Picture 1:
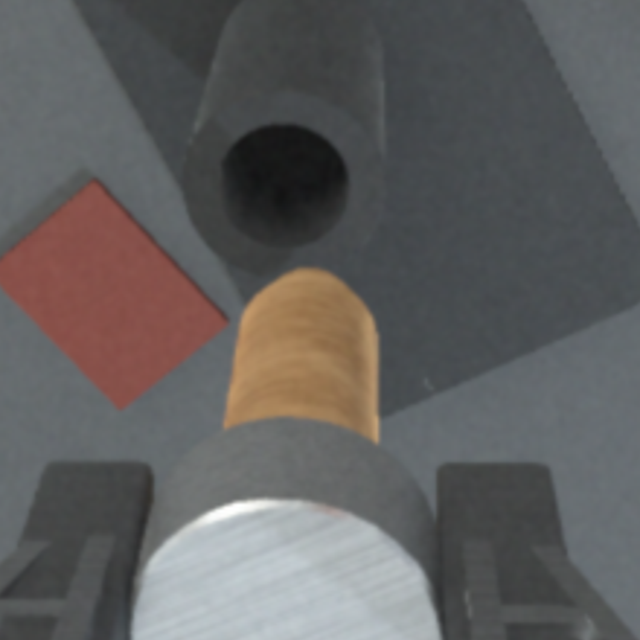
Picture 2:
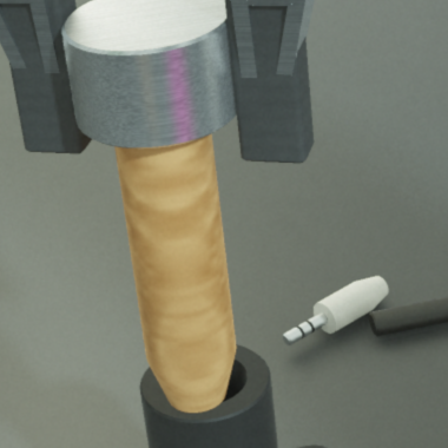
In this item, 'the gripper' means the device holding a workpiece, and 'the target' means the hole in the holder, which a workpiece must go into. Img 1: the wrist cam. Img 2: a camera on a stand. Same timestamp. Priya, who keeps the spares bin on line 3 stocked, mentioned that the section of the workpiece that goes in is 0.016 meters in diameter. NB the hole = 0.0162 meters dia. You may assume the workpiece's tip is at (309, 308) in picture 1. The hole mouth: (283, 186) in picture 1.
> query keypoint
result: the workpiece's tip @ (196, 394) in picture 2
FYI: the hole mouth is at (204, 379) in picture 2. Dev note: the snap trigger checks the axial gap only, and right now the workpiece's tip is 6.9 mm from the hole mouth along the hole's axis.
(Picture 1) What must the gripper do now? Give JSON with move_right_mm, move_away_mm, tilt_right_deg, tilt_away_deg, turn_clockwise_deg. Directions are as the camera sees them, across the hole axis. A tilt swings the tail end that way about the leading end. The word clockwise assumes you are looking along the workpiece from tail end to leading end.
{"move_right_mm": -4.6, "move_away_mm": -12.8, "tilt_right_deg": 0, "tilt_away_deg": 0, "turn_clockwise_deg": 0}
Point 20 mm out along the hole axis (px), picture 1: (276, 244)
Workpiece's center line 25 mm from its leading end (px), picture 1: (303, 397)
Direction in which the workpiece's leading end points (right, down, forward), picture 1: [0.11, -0.29, 0.95]
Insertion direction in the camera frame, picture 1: [0.11, -0.29, 0.95]
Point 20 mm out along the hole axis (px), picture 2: (193, 291)
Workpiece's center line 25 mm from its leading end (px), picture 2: (181, 276)
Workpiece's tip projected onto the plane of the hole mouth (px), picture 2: (201, 424)
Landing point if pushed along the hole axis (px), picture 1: (311, 286)

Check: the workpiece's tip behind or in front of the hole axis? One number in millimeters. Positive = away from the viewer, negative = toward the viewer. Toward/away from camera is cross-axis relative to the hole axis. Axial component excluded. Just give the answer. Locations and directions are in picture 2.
-13

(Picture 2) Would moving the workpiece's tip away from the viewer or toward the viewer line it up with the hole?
Away

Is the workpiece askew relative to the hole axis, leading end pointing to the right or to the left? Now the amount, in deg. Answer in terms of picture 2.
0°
